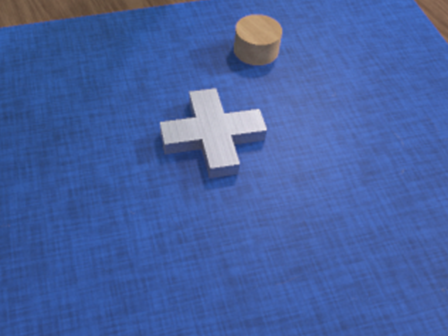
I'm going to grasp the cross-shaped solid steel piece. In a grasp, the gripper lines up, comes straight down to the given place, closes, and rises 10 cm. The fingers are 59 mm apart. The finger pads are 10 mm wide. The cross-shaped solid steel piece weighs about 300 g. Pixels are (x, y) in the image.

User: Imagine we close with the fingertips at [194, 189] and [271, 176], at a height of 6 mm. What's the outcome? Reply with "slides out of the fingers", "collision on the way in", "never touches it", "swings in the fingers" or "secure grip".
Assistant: never touches it
